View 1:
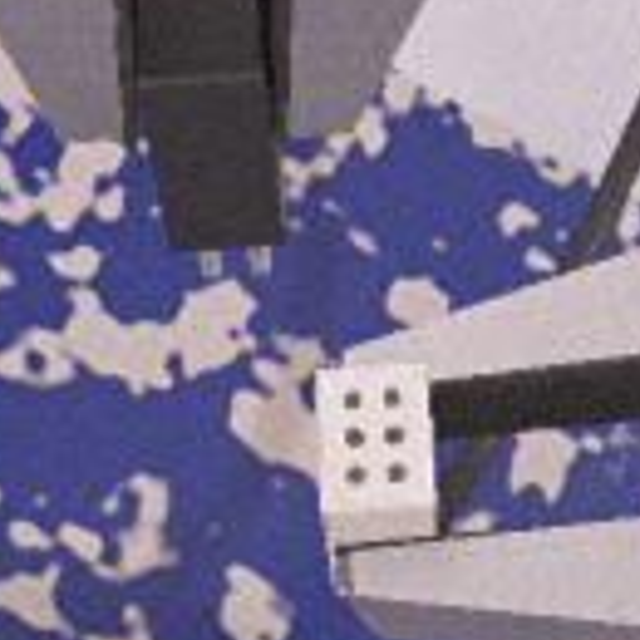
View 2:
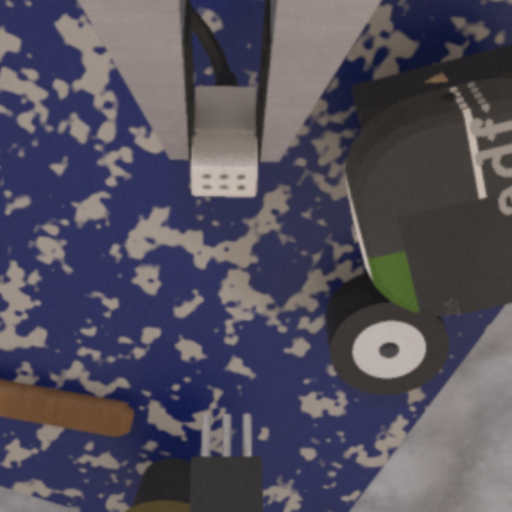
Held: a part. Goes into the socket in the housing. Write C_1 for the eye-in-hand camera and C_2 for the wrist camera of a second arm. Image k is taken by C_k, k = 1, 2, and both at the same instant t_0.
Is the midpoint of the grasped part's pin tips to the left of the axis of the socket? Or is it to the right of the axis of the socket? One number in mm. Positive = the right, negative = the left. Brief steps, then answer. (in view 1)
Leading end at [234, 223], socket at [373, 435]
Gap along the axis ≈ 45.1 mm
Pushed straight in, it lands at [279, 454]
Its miss has a component of 96.1 px to the left
Scale that way ≈ 11.56 px/mm
Offset = 96.1 / 11.56 = 8.3 mm
Final answer: -8.3

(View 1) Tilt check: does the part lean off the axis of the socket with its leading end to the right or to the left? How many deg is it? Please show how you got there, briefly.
Leading end at [234, 223]
30 mm back along its center line: [199, 15]
If it were straight, that would be at [193, 10]
The difference has a component of 5.8 px to the right
At about 16.04 px/mm, that's 5.8 / 16.04 = 0.4 mm
Its rear end leans asin(0.4 / 30) = 1° that way, so its leading end points to the left
Final answer: Left, 1 degree

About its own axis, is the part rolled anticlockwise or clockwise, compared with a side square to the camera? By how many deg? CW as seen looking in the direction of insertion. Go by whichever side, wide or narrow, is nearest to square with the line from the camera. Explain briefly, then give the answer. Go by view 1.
Across its leading end, its midline runs from [203, 225] to [265, 221]
Square to the camera, that would run from [204, 228] to [265, 218]
So it's rolled about 7° clockwise
Final answer: Clockwise, 7 degrees

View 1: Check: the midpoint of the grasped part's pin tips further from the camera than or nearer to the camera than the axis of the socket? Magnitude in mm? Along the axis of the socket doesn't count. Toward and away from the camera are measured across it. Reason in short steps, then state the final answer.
View 1: leading end at [234, 223], socket at [373, 435]
View 2: leading end at [226, 419], socket at [224, 183]
Let g be the gap along the axis, d the offset away from view 1's camera, and s the offset to the right in view 1
s ≈ -8.3 mm
In view 1 it looks 16.0 mm out along the axis: 0.37 g + 0.93 d + 0.04 s = 16.0
In view 2 it looks 40.8 mm out along the axis: 0.79 g + 0.06 d - 0.6 s = 40.8
Solving: g = 45.4 mm, d = -0.5 mm
Final answer: Nearer, 0.5 mm
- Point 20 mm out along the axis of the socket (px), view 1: [363, 341]
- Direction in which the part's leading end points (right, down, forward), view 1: [0.09, 0.49, 0.87]
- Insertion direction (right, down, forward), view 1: [0.10, 0.50, 0.86]
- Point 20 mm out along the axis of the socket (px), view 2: [222, 268]
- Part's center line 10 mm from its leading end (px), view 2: [226, 479]
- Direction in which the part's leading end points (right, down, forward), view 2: [-0.01, -0.75, 0.66]
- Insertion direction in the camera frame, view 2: [0.00, -0.76, 0.65]
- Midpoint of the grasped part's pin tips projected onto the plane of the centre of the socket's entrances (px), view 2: [230, 207]

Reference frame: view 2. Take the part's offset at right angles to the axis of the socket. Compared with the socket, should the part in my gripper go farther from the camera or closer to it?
It should go closer to the camera.

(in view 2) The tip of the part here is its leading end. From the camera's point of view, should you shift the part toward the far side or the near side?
The near side
